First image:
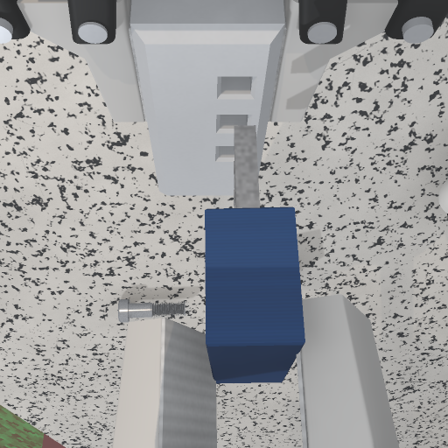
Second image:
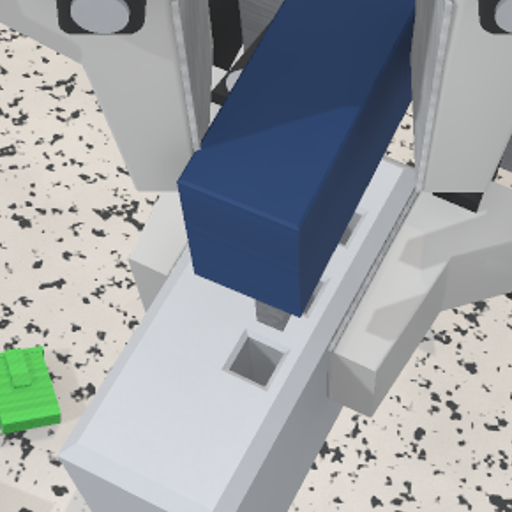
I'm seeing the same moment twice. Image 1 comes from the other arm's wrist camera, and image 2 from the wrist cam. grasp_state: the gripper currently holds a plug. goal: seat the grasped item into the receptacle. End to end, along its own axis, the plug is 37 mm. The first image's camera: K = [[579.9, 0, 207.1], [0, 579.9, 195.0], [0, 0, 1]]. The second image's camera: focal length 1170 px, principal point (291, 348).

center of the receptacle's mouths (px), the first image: (233, 124)
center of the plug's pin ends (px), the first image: (243, 165)
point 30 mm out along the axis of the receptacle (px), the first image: (237, 269)
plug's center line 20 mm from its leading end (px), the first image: (247, 268)
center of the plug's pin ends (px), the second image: (315, 238)
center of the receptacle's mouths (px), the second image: (297, 287)
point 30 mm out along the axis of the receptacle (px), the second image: (293, 167)
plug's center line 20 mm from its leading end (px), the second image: (316, 152)
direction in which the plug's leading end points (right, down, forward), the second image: [0.01, 0.41, 0.91]
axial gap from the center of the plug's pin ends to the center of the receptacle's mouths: 11 mm
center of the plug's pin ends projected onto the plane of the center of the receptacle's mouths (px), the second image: (315, 277)
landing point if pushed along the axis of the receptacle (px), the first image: (241, 117)
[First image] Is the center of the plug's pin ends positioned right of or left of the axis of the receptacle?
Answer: right
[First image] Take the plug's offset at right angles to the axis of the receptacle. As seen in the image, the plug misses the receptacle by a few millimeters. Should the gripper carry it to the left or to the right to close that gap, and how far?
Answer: To the left, 2 mm
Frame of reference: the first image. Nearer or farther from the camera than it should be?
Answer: nearer
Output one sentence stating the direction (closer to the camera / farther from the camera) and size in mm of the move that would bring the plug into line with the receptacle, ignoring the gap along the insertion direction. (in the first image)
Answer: Move it 3 mm farther from the camera.
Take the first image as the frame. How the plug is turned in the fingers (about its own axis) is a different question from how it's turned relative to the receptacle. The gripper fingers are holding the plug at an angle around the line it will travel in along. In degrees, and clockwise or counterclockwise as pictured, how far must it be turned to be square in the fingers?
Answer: 24 degrees, counterclockwise
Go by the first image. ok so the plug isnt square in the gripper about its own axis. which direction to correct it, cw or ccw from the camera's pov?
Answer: ccw
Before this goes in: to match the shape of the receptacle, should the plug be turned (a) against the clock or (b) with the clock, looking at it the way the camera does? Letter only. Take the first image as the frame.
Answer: b
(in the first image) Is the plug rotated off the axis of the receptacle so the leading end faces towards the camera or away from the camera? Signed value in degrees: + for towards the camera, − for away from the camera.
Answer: 0
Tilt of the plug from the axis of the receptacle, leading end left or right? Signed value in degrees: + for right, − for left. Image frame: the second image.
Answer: 0
